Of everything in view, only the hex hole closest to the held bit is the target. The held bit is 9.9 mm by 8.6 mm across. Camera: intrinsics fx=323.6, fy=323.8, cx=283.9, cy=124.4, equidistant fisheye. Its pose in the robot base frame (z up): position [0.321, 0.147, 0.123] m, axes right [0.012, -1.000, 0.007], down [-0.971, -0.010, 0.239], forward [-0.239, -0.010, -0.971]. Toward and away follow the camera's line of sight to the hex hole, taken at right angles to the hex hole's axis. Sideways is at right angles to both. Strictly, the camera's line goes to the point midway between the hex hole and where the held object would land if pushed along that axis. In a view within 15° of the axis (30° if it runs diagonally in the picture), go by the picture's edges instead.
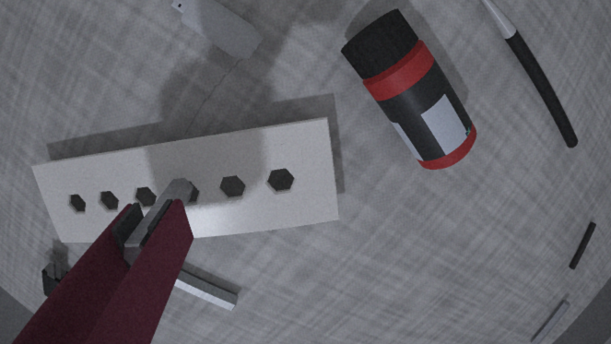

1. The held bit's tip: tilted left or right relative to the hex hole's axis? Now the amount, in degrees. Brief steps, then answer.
Tip at (182, 187)
30 mm back along its center line: (155, 228)
If it were straight, that would be at (155, 228)
The difference has a component of 0.0 px right
At about 3.25 px/mm, that's 0.0 / 3.25 = 0.0 mm
Its rear end leans asin(0.0 / 30) = 0° that way
Final answer: 0°

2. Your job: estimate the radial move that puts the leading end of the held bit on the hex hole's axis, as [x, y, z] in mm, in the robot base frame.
[-2.5, -1.4, 0.0]

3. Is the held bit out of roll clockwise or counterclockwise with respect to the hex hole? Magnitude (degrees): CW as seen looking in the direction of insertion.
0°

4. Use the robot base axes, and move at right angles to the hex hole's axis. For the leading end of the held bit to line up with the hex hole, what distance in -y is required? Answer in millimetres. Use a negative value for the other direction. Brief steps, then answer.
Move right ≈ 2.6 mm, along [-0.57, -0.82, 0.00]
Move away from the camera ≈ 1.3 mm, along [-0.82, 0.57, 0.00]
y: 2.6 × -0.82 + 1.3 × 0.57 = -1.4 mm
Final answer: 1.4

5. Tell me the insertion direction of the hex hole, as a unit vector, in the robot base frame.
[0.00, 0.00, -1.00]

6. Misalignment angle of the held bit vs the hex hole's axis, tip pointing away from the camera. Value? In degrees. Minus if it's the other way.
0

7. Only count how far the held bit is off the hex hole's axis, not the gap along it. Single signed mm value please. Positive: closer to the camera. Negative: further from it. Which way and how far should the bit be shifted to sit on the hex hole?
-1.3

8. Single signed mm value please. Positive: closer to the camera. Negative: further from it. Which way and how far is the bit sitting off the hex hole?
1.3

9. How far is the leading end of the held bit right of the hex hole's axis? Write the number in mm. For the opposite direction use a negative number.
-2.6

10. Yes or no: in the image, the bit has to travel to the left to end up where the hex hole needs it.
No
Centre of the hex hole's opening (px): (186, 193)
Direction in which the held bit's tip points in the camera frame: [-0.01, -0.24, 0.97]
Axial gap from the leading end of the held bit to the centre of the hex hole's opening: 0.2 mm
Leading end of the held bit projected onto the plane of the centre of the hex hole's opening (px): (182, 187)
